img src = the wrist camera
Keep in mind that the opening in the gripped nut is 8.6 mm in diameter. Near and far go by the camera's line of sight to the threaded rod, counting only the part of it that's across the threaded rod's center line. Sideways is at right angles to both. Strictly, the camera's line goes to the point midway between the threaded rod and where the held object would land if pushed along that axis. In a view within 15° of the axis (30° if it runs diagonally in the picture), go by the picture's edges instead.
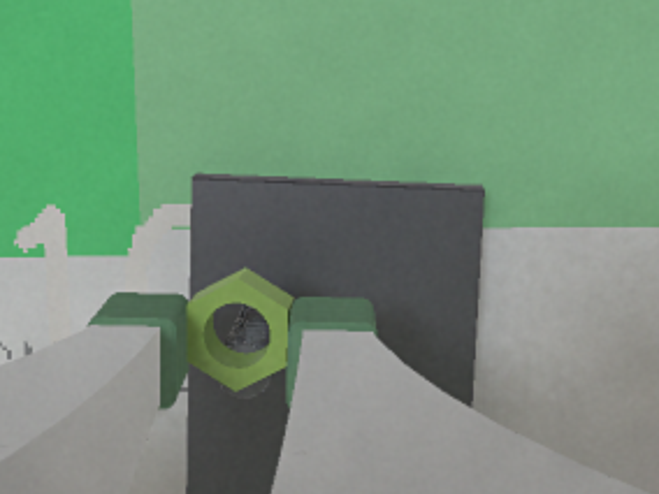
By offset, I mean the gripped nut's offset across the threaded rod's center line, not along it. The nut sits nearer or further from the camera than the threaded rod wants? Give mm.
Nearer, 7.7 mm.
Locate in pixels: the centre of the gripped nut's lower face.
(245, 321)
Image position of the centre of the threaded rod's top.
(243, 371)
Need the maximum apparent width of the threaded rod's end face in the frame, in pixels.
56 px
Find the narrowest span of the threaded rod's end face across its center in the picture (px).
54 px
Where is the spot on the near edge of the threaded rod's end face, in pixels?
(253, 346)
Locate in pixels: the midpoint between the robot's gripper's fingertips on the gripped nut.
(240, 336)
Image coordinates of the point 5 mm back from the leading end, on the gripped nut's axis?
(239, 331)
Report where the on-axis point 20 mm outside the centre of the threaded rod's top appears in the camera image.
(224, 420)
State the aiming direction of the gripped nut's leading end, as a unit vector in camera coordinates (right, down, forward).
[0.05, -0.17, 0.98]
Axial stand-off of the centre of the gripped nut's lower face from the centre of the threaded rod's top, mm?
3.9 mm
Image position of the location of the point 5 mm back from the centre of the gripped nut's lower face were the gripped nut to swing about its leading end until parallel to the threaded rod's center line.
(240, 331)
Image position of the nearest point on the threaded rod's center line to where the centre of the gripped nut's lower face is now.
(239, 380)
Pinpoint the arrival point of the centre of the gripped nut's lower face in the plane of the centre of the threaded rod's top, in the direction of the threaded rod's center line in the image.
(248, 314)
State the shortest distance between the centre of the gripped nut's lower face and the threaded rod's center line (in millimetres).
8.0 mm
